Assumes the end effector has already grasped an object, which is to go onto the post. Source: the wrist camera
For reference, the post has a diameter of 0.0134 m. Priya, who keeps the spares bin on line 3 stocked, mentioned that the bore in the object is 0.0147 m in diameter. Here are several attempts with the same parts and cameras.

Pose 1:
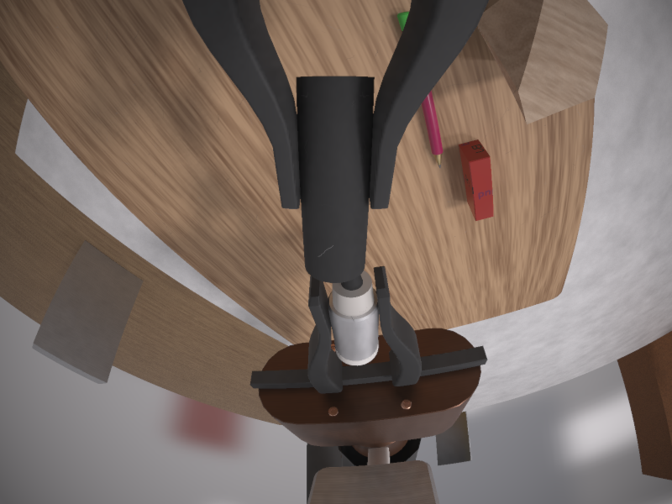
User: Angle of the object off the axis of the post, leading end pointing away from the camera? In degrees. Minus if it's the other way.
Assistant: -8

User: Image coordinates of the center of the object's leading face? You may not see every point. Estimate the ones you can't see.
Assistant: x=334, y=264

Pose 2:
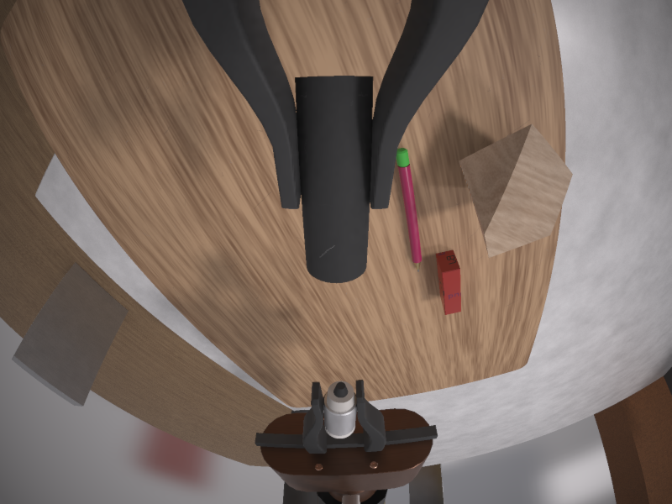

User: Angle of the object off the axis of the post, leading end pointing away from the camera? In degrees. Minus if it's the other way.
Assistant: 0

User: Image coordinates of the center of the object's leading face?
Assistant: x=336, y=265

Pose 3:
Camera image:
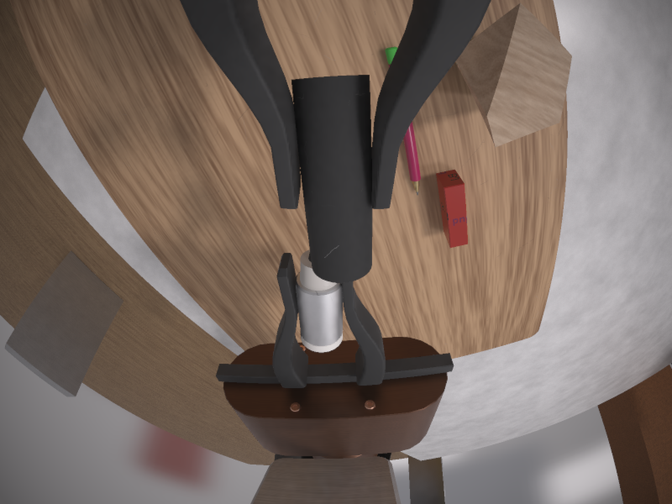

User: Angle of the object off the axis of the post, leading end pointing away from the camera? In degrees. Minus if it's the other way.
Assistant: 0

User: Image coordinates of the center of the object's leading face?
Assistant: x=342, y=264

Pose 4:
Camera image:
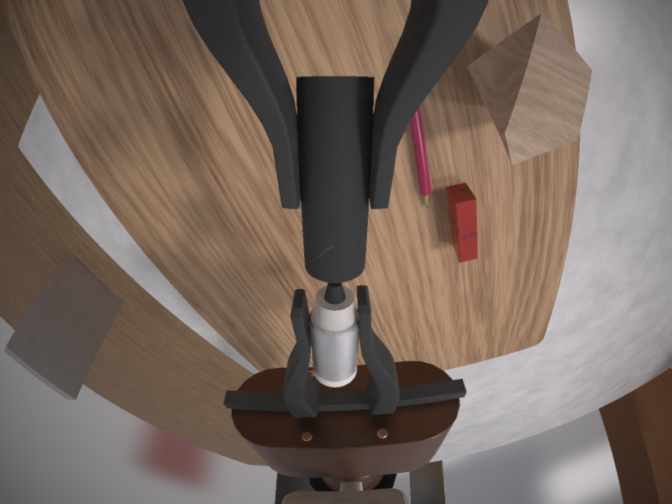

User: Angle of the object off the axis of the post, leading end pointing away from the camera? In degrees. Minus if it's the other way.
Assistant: 0

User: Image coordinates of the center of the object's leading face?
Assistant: x=334, y=264

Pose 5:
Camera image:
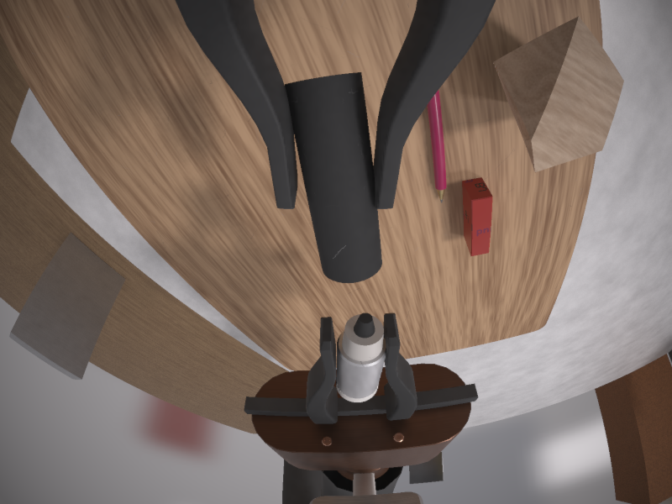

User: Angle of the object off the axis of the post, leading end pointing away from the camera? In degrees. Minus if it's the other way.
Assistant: -6

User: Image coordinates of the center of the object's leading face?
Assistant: x=352, y=264

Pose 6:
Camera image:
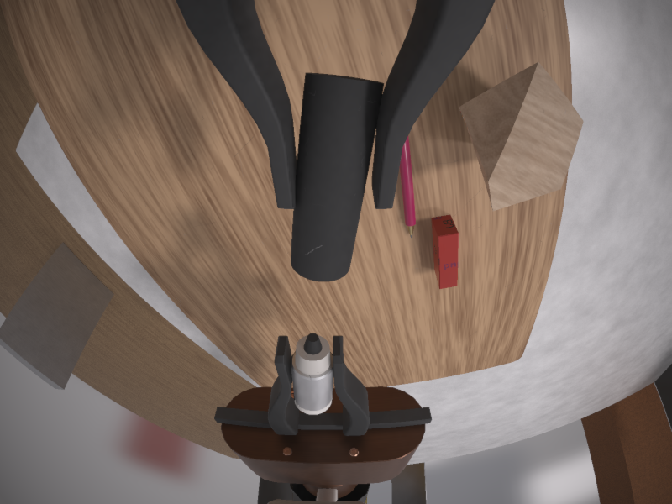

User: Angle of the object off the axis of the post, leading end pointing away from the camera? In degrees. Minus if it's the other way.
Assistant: 1

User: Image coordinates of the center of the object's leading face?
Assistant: x=320, y=262

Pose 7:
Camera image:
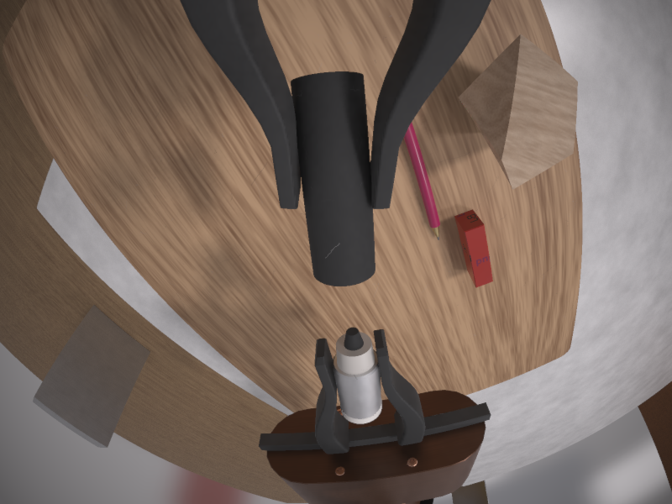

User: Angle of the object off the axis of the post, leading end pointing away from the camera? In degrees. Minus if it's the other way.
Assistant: -3

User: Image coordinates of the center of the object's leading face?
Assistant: x=344, y=271
